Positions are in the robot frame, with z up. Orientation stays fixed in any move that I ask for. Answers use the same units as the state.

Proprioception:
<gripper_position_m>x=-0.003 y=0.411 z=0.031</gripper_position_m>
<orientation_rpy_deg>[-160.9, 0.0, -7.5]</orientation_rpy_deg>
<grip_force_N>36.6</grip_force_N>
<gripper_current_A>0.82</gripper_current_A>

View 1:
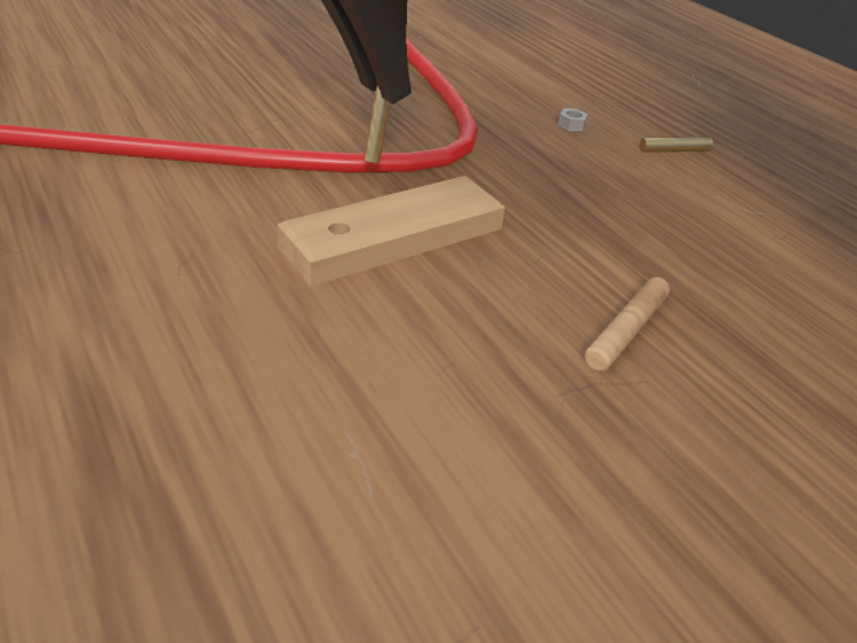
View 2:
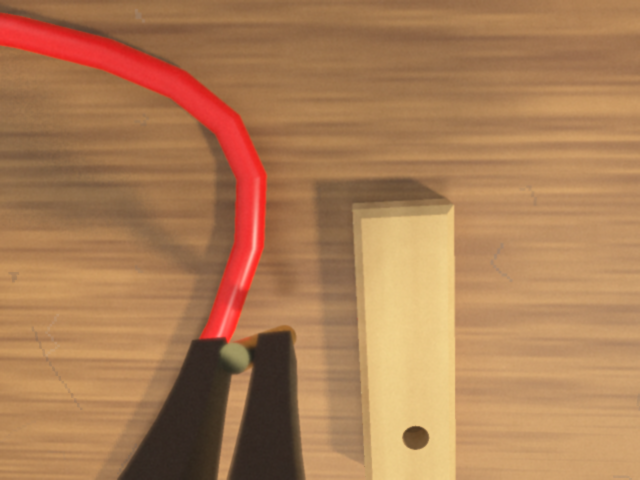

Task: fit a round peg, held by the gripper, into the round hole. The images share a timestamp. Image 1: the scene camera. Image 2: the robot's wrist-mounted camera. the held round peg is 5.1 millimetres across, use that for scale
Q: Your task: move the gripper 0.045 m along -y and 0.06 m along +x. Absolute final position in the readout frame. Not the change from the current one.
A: x=0.057 y=0.366 z=0.031
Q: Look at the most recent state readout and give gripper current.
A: 0.82 A
